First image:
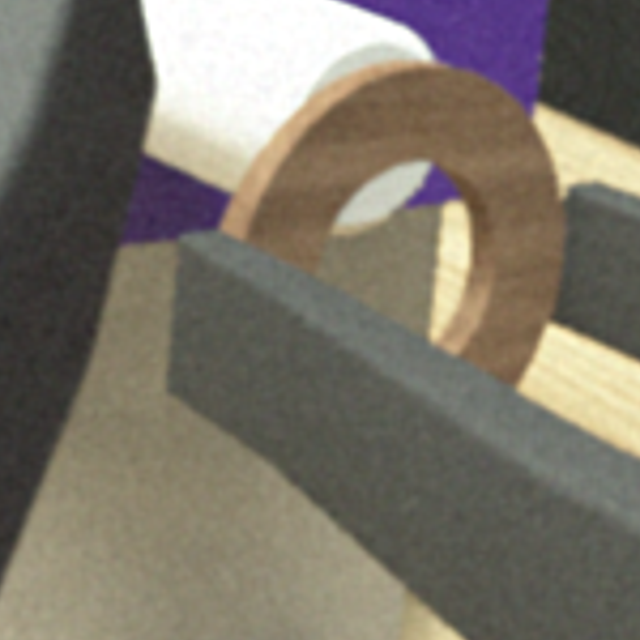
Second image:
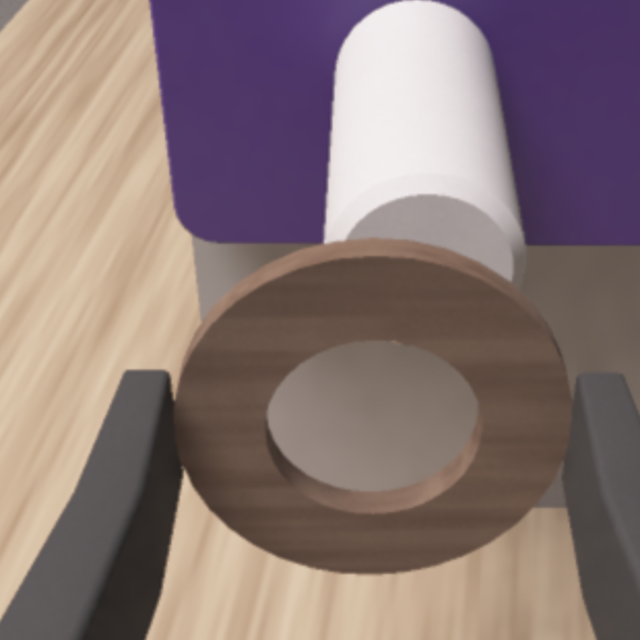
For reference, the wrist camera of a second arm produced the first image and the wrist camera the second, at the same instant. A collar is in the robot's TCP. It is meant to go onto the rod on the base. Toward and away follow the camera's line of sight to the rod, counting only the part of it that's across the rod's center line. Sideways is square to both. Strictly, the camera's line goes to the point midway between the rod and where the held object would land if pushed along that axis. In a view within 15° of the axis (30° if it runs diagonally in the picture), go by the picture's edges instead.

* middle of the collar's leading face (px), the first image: (381, 268)
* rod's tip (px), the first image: (367, 133)
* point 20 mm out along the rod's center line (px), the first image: (476, 178)
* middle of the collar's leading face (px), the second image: (372, 410)
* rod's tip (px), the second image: (424, 272)
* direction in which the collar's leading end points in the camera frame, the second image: [-0.02, -0.62, 0.79]
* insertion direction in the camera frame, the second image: [0.01, -0.66, 0.75]
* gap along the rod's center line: 13 mm
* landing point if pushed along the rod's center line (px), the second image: (373, 347)
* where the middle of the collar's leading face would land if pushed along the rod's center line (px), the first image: (313, 236)
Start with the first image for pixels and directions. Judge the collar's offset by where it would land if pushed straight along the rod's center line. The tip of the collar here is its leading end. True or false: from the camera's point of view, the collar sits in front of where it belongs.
True
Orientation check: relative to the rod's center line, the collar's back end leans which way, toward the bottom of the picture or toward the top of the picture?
up
